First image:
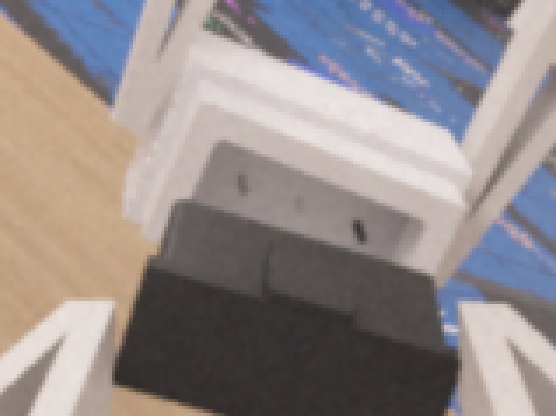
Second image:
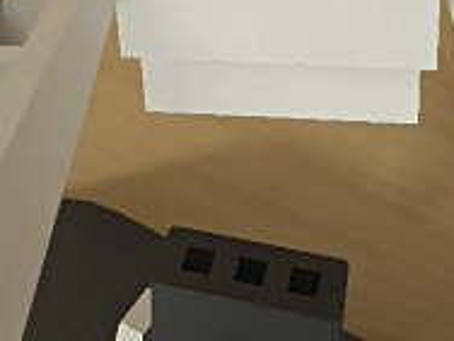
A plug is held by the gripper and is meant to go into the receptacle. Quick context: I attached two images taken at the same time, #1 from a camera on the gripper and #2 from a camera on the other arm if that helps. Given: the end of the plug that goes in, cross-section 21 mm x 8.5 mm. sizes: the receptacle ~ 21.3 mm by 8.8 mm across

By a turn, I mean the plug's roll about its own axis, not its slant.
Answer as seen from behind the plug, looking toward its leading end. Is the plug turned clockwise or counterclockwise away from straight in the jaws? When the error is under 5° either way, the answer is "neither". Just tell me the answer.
Clockwise
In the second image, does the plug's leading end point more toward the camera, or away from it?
Toward
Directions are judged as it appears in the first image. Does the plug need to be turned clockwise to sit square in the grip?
No
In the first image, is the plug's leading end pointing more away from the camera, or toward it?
Away
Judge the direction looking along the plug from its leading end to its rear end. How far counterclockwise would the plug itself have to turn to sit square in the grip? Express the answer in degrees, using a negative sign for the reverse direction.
-17.2
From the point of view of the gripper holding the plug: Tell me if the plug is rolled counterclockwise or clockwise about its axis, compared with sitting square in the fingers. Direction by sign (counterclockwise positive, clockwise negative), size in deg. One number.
-17.2
